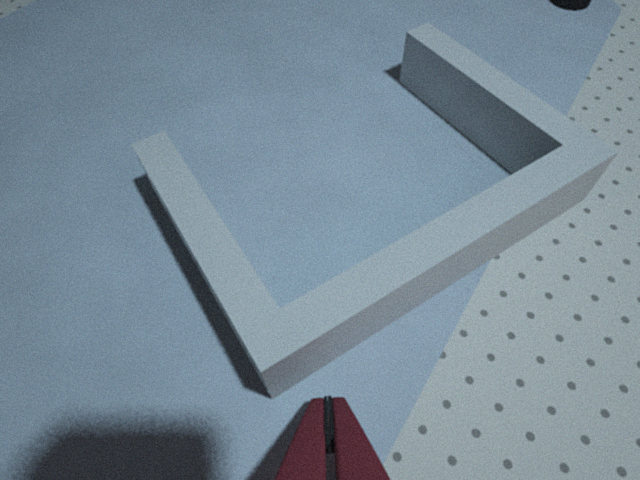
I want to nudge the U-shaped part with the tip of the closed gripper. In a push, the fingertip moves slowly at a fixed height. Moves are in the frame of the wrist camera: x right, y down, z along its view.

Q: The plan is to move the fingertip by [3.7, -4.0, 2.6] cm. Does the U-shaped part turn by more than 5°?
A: No.
